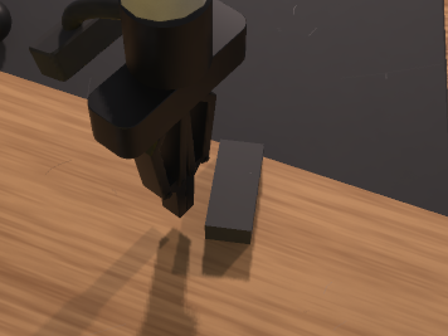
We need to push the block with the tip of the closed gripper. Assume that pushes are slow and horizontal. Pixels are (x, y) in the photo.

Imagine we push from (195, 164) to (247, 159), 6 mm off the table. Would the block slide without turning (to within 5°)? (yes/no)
no
